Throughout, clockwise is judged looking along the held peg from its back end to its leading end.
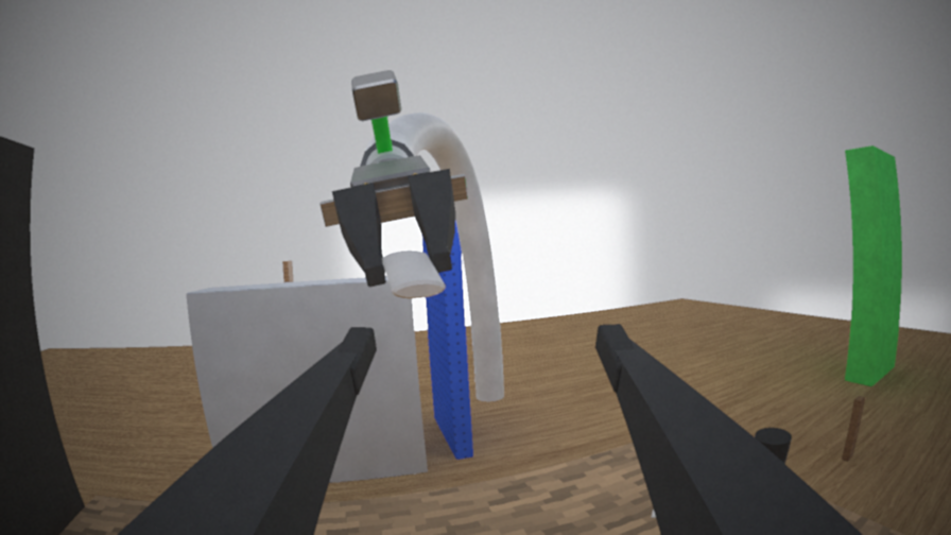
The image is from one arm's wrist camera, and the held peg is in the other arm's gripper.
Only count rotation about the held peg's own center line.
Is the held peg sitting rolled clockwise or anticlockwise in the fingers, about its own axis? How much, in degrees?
anticlockwise, 10°
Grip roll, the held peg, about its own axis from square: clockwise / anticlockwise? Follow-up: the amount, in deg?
anticlockwise, 10°
